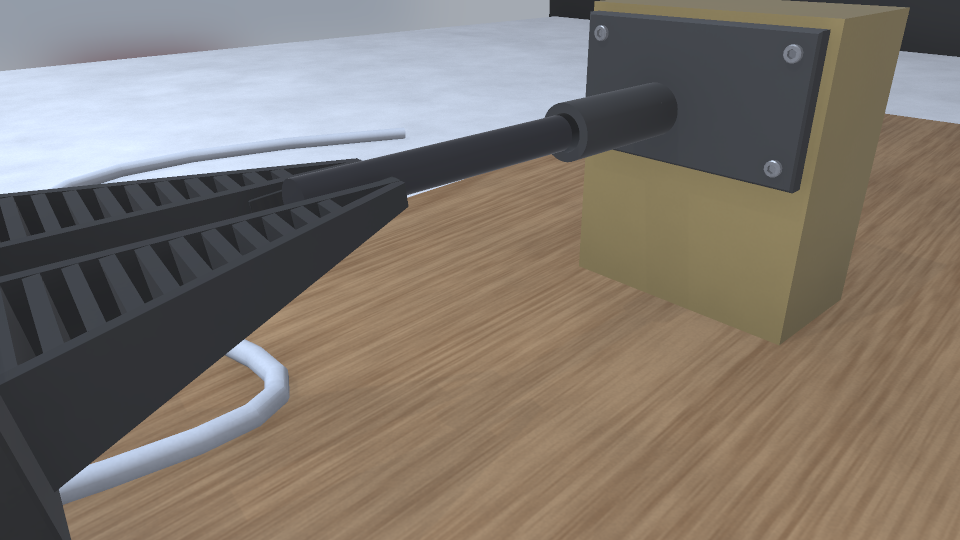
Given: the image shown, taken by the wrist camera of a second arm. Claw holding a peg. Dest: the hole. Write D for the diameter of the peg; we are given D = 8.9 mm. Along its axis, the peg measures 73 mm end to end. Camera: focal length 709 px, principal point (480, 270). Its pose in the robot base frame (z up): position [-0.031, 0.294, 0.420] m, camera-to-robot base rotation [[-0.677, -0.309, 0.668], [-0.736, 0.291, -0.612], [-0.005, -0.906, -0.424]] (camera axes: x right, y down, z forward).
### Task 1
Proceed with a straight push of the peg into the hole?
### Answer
Yes. It's lined up and straight, so slide it straight in.
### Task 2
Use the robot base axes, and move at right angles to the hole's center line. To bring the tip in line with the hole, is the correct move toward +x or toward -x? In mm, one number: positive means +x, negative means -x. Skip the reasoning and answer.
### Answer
-0.2
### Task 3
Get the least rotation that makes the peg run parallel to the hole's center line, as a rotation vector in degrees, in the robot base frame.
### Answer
[0, 0, 0]
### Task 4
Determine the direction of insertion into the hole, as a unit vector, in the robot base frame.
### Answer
[0.00, -1.00, 0.00]
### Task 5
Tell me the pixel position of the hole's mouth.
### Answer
(564, 132)
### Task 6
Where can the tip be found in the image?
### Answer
(558, 133)
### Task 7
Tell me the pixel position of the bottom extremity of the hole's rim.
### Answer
(568, 152)
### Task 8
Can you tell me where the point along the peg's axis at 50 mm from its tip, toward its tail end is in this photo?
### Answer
(395, 175)
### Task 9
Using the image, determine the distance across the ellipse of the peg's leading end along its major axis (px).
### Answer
36 px
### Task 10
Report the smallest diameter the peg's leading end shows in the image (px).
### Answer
26 px
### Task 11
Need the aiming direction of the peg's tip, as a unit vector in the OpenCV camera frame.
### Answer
[0.73, -0.29, 0.61]
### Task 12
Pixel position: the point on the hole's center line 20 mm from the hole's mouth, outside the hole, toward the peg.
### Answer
(507, 147)
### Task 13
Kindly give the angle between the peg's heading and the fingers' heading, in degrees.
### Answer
10.2°
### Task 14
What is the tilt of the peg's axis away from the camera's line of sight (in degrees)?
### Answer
42.9°
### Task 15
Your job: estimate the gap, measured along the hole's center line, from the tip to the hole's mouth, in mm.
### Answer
2.0 mm
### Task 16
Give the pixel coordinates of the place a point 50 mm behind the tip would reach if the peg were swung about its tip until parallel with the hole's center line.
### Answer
(395, 175)
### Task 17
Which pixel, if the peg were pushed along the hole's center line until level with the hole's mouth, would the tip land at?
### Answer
(563, 132)
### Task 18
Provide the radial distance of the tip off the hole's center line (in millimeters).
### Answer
0.3 mm
